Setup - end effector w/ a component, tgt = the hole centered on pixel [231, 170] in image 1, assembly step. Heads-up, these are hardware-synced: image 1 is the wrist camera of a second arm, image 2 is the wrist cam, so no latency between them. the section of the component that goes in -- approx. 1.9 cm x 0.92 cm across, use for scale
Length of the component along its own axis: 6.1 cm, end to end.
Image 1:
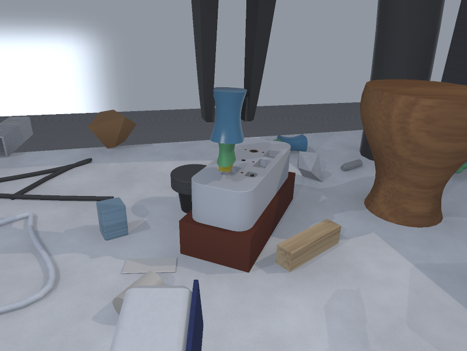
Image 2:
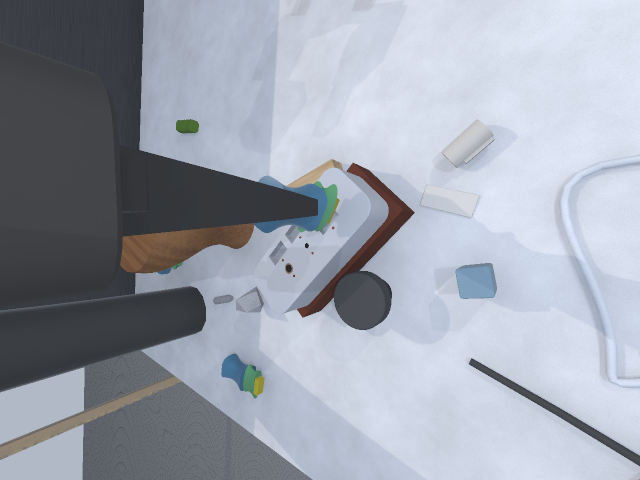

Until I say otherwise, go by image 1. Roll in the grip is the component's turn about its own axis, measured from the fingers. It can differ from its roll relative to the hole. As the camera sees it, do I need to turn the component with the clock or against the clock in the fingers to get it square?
against
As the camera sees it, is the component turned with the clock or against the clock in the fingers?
with
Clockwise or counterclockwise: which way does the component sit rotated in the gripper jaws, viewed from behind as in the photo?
Clockwise
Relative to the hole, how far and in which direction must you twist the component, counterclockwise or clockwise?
Twist it 15° clockwise.
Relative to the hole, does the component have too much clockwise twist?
No.
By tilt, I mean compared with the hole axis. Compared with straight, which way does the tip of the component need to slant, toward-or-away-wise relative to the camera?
Away from the camera
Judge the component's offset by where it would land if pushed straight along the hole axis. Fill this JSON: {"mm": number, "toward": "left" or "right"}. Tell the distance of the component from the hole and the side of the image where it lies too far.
{"mm": 4.3, "toward": "left"}
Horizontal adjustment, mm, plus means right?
4.3 mm
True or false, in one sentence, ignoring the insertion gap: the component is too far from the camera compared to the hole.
False, it is not too far from the camera.
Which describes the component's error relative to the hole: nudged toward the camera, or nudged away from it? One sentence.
It's nudged toward the camera.
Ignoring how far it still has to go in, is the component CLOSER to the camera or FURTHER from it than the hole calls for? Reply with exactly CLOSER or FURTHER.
CLOSER
